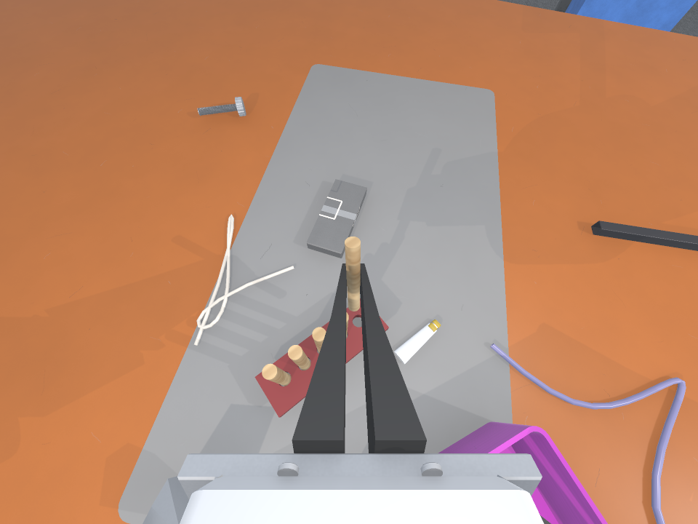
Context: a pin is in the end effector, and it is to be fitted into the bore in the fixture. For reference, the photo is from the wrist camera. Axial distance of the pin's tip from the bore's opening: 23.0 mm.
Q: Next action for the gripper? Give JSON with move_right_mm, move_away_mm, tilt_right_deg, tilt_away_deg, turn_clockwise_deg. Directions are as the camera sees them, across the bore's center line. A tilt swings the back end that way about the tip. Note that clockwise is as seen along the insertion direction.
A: {"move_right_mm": 5.1, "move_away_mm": -2.8, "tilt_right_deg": 5, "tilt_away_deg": -11, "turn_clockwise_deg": 0}
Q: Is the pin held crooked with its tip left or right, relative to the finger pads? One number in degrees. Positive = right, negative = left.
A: 1
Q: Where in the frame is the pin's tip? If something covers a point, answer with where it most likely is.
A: x=354, y=306
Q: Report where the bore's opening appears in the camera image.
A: x=358, y=320
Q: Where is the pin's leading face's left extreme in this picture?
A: x=348, y=305
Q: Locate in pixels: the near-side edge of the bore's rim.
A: x=357, y=327
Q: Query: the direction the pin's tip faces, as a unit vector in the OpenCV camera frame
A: [0.02, 0.62, 0.78]
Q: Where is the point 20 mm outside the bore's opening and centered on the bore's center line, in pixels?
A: x=360, y=312
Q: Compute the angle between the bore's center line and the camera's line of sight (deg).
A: 16°
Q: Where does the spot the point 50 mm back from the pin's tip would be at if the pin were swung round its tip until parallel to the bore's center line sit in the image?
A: x=358, y=275
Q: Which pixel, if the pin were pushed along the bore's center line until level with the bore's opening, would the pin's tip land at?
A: x=352, y=315
